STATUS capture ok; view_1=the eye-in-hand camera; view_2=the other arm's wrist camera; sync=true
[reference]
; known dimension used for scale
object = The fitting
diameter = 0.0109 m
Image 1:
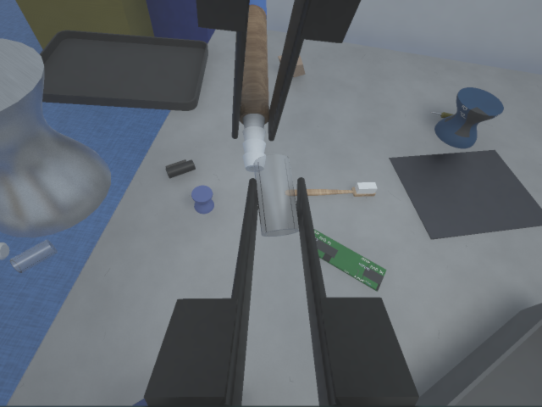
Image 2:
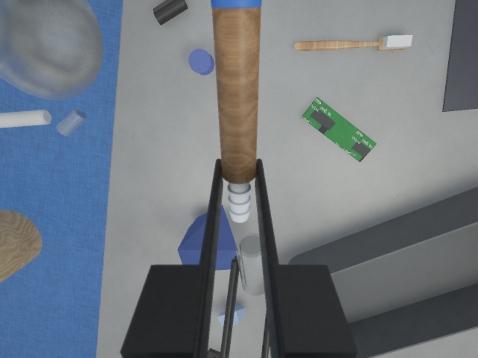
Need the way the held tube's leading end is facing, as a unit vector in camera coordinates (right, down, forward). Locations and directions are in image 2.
[-0.10, -0.81, -0.57]
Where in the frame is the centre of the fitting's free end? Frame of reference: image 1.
(254, 168)
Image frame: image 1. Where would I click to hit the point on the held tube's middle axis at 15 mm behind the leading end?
(276, 196)
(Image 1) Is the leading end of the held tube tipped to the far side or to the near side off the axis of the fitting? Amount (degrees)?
0°
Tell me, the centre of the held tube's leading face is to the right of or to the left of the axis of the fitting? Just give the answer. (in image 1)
Right
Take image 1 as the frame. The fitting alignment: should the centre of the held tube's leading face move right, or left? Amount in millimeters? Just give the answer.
Left, 7 mm
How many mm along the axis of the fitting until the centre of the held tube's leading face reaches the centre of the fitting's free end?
3 mm
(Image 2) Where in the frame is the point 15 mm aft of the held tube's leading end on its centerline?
(253, 264)
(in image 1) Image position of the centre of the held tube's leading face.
(271, 161)
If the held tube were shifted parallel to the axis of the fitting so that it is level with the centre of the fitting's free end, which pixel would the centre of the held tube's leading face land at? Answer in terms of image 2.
(251, 240)
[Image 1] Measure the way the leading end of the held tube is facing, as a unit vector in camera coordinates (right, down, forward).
[-0.12, -0.96, 0.27]
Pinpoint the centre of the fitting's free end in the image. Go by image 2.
(239, 216)
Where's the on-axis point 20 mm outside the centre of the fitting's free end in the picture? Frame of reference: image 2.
(240, 243)
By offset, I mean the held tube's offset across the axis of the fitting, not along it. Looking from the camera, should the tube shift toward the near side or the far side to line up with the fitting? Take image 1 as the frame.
Far side
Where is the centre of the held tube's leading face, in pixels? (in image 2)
(251, 244)
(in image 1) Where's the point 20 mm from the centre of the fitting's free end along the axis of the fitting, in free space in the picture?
(255, 210)
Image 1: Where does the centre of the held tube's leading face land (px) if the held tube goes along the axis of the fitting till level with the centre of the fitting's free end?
(271, 155)
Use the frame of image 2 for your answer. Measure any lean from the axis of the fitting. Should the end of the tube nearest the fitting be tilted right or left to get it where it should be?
right
